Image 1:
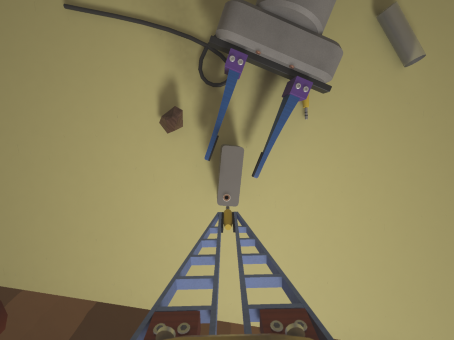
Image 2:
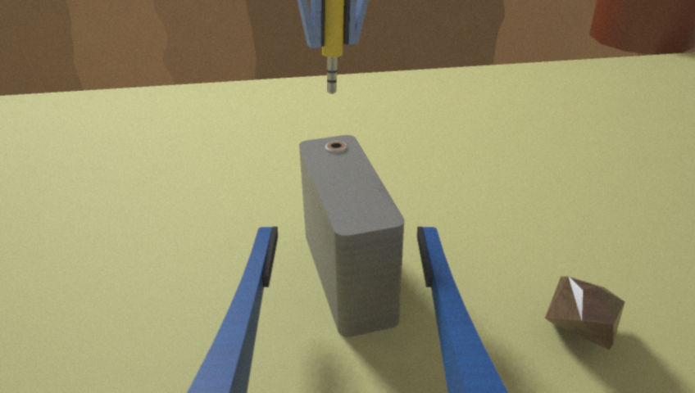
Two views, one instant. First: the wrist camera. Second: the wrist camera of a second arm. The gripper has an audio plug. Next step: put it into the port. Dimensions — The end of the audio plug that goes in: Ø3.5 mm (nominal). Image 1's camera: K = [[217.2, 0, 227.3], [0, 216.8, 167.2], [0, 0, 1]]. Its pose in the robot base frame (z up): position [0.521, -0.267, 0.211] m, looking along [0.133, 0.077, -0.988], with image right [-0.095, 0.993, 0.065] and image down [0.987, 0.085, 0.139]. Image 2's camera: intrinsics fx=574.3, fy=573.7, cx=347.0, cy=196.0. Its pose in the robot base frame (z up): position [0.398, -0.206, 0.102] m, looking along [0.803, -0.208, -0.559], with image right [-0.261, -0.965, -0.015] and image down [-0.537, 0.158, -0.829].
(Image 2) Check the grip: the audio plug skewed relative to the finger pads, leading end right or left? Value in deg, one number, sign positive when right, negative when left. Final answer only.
0.0
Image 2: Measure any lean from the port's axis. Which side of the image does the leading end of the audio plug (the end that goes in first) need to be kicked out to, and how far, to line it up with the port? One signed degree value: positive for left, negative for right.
-2.5°
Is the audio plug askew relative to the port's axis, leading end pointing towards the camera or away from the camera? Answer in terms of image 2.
towards
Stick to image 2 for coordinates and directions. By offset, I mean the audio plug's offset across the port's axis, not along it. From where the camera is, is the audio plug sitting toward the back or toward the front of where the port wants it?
back
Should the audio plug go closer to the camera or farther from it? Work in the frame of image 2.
Closer
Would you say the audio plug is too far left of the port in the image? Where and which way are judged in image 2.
Yes
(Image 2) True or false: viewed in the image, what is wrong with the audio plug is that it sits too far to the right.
False
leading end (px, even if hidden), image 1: (227, 207)
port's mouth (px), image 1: (226, 197)
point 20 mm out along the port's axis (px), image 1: (227, 203)
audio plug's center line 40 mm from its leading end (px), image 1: (228, 226)
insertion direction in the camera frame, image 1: [-0.06, -0.14, 0.99]
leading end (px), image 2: (331, 92)
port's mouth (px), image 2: (336, 145)
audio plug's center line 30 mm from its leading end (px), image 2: (332, 6)
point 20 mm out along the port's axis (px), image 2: (334, 95)
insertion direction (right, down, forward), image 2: [0.02, 0.83, 0.56]
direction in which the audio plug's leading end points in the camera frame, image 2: [-0.03, 0.86, 0.52]
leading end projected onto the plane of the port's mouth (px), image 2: (333, 141)
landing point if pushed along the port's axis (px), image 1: (226, 201)
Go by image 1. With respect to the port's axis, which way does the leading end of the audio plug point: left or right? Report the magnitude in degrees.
right, 3.6°
